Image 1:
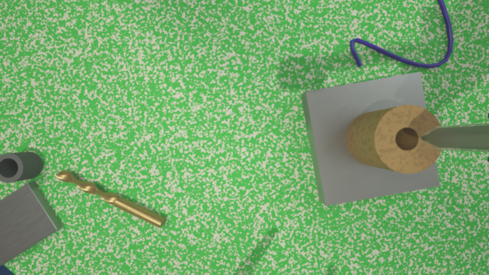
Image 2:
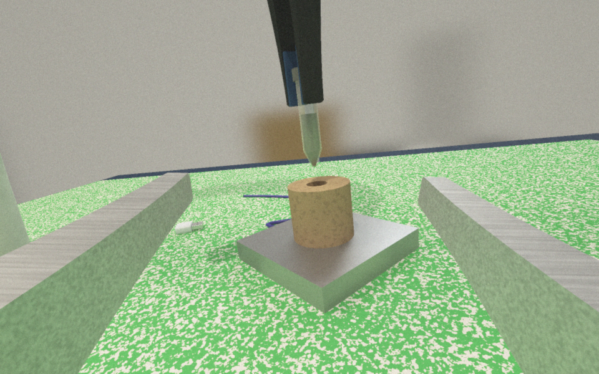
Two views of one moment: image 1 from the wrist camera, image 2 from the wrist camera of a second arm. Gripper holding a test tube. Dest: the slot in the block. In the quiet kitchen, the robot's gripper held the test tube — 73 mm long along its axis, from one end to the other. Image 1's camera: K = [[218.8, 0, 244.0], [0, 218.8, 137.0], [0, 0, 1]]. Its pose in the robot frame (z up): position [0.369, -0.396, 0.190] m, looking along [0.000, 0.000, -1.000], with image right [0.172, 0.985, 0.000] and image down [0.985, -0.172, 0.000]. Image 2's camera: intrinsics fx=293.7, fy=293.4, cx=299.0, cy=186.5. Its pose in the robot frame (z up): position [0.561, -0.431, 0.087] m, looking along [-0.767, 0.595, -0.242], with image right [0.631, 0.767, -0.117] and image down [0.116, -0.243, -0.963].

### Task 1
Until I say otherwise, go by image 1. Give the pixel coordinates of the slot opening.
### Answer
(407, 139)

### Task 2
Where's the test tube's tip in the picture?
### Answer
(422, 137)

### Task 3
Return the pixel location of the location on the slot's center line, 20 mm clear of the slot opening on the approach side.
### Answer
(430, 139)

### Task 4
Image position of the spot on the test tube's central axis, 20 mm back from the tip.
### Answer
(451, 137)

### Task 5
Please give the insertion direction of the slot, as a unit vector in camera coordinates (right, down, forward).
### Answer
[0.00, 0.00, 1.00]

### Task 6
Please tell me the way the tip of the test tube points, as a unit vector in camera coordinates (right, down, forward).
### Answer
[0.00, 0.00, 1.00]

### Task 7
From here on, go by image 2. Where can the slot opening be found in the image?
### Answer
(316, 183)

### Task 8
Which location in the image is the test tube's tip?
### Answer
(314, 166)

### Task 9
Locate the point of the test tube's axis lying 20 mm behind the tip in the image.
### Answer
(311, 140)

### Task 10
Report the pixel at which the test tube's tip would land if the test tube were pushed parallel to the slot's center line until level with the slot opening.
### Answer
(316, 183)

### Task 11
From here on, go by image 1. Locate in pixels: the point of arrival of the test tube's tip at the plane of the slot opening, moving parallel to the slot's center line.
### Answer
(407, 137)

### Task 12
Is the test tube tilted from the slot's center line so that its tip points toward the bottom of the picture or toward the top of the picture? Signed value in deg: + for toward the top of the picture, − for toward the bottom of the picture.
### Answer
-0.2
